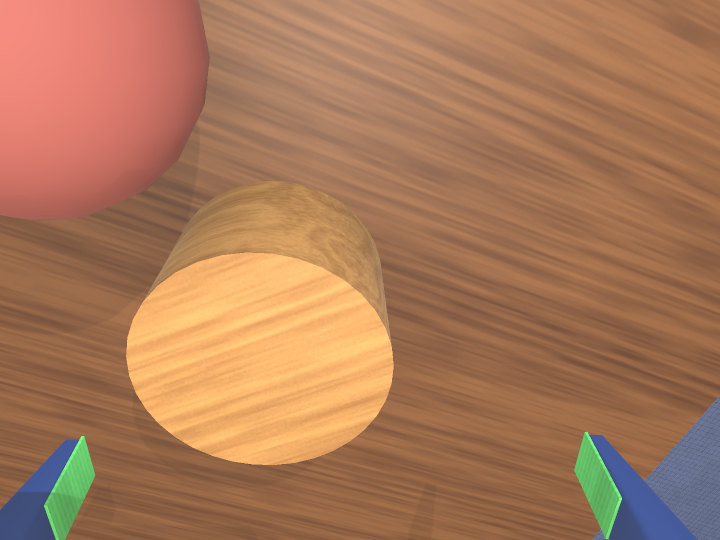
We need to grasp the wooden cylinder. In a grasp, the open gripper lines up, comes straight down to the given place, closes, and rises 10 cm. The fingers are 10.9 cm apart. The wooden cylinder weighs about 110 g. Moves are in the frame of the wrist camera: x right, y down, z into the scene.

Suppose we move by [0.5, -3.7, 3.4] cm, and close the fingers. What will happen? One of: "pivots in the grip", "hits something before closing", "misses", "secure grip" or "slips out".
hits something before closing
